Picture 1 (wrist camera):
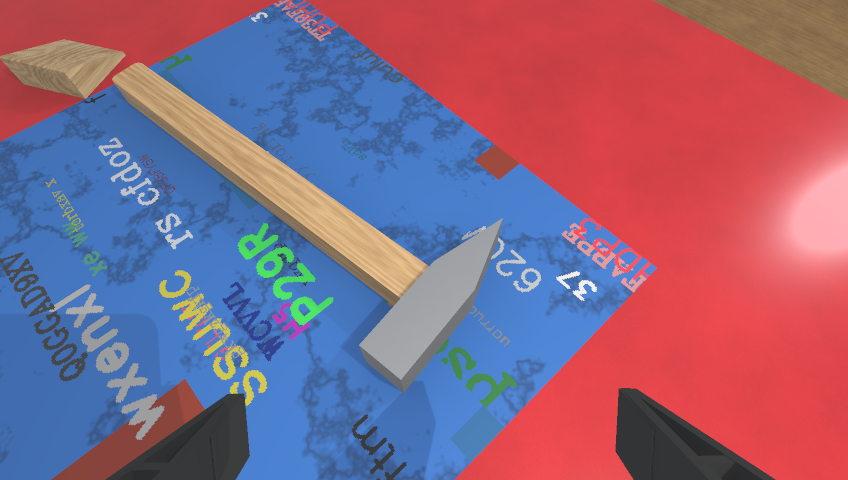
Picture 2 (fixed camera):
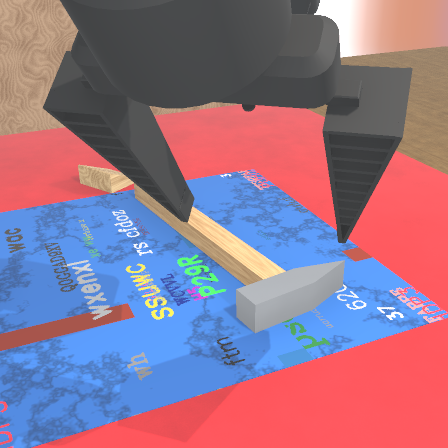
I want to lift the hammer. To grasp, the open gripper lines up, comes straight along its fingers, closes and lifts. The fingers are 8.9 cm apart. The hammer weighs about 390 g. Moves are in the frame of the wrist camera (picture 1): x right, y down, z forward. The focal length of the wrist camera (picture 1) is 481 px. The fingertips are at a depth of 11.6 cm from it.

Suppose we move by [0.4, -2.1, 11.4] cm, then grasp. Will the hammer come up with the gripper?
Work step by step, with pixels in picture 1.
Open fingertips: [344, 288] and [530, 285]
Their height above the table: 1.8 cm
Way in: clear.
The fingers overlap it by 1.5 cm from their tips.
They meet a corner or a slope.
That's too steep for friction to hold.
Answer: No
